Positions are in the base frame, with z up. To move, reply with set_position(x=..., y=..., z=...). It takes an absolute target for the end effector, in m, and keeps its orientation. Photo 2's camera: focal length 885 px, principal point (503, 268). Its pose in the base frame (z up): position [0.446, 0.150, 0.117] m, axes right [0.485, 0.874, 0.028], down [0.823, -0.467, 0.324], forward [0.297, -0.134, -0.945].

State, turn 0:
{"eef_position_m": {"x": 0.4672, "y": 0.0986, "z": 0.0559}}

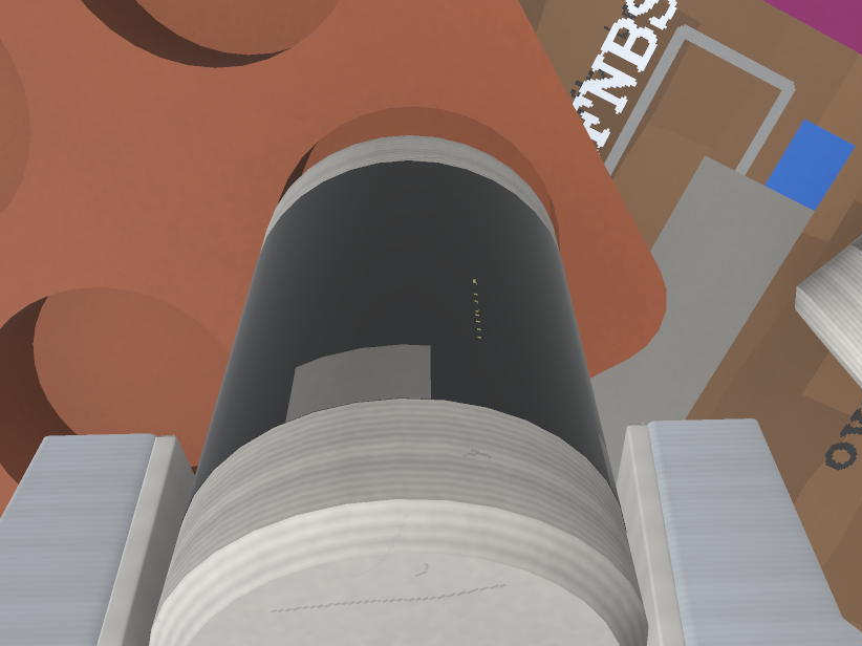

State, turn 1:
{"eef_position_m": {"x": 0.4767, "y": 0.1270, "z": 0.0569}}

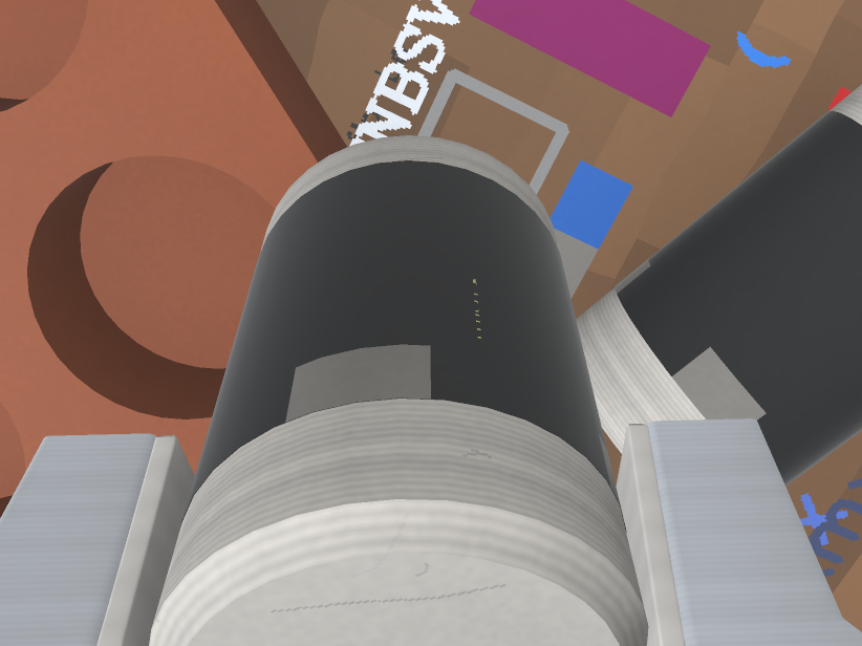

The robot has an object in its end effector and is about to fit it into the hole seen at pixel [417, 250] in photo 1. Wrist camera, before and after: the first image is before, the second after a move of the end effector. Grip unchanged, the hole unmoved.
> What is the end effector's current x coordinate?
0.4767

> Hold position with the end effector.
set_position(x=0.4767, y=0.1270, z=0.0569)
